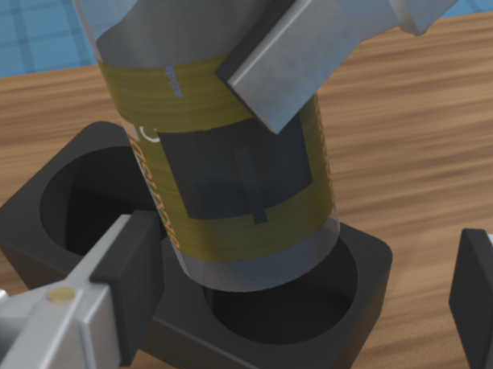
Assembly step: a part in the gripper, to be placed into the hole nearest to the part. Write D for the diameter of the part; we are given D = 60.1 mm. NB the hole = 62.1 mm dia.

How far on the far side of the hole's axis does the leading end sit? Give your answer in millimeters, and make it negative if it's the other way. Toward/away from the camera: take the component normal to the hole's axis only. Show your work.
Leading end at (260, 241), hole at (280, 275)
Gap along the axis ≈ 21.9 mm
Pushed straight in, it lands at (263, 274)
Its miss has a component of 2.9 px away from the camera
Scale that way ≈ 2.08 px/mm
Offset = 2.9 / 2.08 = 1.4 mm
Final answer: 1.4
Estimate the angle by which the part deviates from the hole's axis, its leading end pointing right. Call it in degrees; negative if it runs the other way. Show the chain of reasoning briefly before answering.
Leading end at (260, 241)
50 mm back along its center line: (223, 114)
If it were straight, that would be at (250, 140)
The difference has a component of 26.2 px left
At about 3.29 px/mm, that's 26.2 / 3.29 = 8.0 mm
Its top leans asin(8.0 / 50) = 9° that way, so its leading end points right
Final answer: 9
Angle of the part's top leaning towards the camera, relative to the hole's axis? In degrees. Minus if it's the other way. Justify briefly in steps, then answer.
If it were straight, the part would be seen about 37° from end-on
It's seen about 55° from end-on
Its top leans 55 - 37 = 18° away from the camera, so its leading end points towards the camera
Final answer: -18
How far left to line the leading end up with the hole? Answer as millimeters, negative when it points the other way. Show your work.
Leading end at (260, 241), hole at (280, 275)
Gap along the axis ≈ 21.9 mm
Pushed straight in, it lands at (263, 274)
Its miss has a component of 16.9 px left
Scale that way ≈ 2.51 px/mm
Offset = 16.9 / 2.51 = 6.7 mm
Final answer: -6.7
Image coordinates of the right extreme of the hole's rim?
(357, 270)
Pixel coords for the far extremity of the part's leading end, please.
(261, 200)
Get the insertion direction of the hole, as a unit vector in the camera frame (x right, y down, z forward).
[-0.05, 0.51, 0.86]
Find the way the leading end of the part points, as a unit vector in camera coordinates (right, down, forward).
[0.15, 0.72, 0.68]
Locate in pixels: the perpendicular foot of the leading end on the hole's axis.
(278, 242)
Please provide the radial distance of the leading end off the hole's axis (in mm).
6.9 mm
